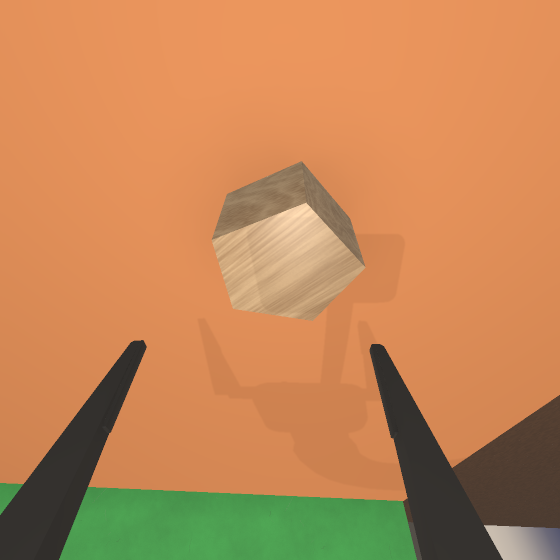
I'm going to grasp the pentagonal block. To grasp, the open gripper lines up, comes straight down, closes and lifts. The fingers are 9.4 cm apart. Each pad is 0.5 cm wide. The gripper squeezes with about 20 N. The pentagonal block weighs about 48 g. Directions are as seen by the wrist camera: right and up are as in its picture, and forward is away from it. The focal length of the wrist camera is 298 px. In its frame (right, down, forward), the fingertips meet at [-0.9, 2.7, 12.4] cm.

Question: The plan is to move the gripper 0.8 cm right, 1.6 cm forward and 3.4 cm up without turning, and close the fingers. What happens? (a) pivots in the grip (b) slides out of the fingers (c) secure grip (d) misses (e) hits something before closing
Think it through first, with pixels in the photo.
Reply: Open fingertips: [177, 263] and [376, 266]
Their height above the table: 1.4 cm
Way in: clear.
The fingers overlap it by 2.2 cm from their tips.
Width at the pads: 4.4 cm
Once gripped, the pads press on it about 20° from head-on.
Weight: about 48 g
Center of mass: [285, 246], 1.4 cm horizontally from the middle of where it's gripped
The pads can hold that.
Answer: c

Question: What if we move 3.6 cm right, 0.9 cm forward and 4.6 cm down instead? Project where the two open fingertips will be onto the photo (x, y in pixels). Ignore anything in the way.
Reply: [234, 441] and [444, 445]

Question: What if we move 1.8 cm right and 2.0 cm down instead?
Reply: [188, 391] and [413, 395]

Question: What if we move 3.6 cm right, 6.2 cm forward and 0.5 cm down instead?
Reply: [247, 330] and [397, 332]

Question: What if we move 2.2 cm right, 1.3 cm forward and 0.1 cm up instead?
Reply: [206, 334] and [409, 337]
